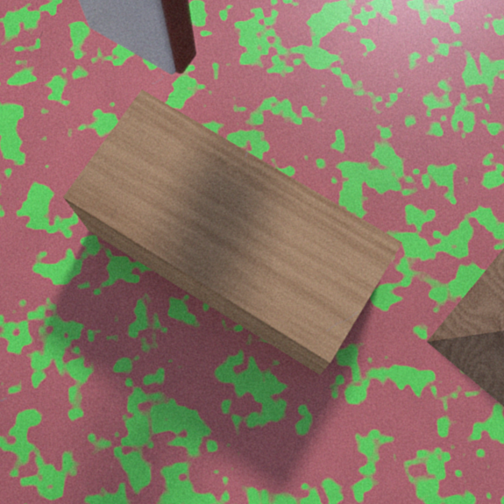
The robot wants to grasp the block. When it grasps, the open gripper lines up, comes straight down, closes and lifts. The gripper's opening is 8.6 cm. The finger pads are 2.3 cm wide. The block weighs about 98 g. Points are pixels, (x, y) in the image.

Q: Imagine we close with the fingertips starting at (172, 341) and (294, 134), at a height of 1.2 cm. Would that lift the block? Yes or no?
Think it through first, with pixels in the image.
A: Way in: clear.
The fingers overlap it by 2.6 cm from their tips.
Width at the pads: 4.4 cm
Once gripped, the pads press on it head-on.
Weight: about 98 g
Center of mass: (233, 236), 0.1 cm horizontally from the middle of where it's gripped
The pads can hold that.
Answer: Yes
